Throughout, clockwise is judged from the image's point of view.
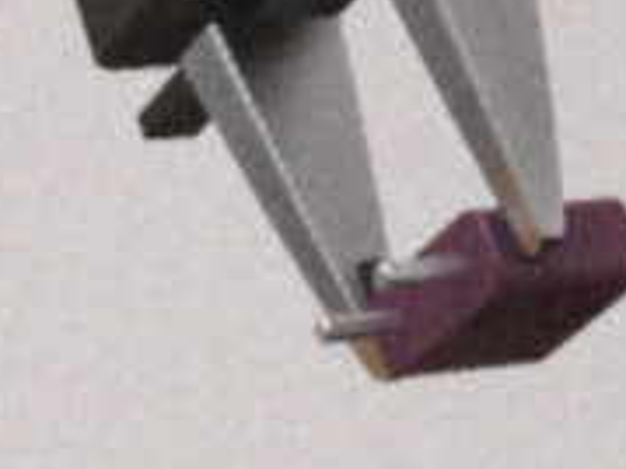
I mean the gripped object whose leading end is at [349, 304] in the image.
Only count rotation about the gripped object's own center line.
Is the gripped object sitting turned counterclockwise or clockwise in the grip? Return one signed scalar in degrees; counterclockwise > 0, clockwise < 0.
0
